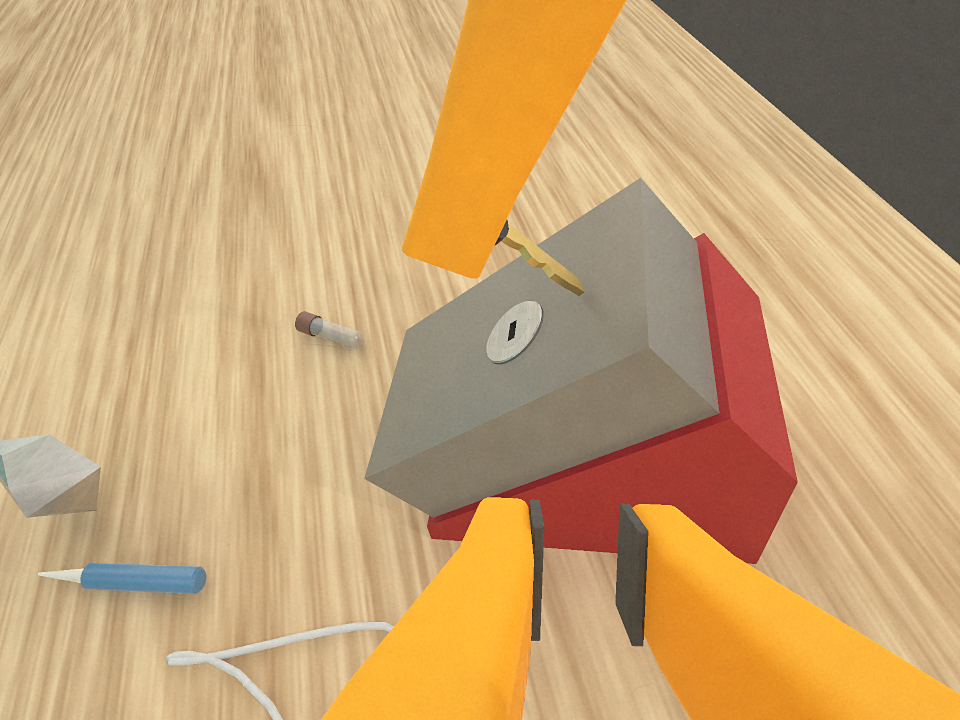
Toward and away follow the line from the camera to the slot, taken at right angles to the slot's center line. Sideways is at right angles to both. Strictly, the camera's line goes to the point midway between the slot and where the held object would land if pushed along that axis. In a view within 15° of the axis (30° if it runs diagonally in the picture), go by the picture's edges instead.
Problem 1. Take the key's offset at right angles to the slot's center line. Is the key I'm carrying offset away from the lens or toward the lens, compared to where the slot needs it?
It's offset toward the lens.

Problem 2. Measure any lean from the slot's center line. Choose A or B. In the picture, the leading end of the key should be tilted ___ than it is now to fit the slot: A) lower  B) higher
A

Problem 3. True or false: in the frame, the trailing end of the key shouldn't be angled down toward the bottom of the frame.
True

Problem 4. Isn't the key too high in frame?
Yes

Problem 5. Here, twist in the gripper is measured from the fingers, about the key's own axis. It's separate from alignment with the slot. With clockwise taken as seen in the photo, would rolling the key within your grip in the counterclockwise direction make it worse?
Yes

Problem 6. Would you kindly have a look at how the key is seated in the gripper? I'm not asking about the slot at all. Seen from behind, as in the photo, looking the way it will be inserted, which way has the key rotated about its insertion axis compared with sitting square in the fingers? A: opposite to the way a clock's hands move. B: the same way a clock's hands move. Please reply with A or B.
A

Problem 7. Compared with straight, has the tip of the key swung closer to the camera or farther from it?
closer

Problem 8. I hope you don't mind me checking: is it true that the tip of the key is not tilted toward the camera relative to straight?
No

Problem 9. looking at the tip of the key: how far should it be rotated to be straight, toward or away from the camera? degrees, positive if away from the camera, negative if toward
+3°
